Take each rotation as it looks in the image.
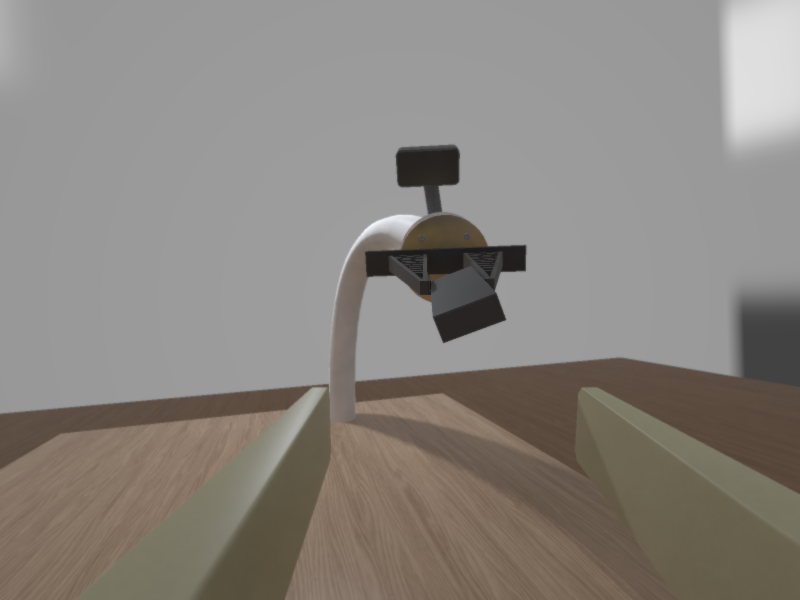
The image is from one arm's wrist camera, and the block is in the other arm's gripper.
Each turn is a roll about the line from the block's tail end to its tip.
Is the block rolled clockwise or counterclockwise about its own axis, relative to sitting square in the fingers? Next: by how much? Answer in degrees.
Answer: counterclockwise, 20°
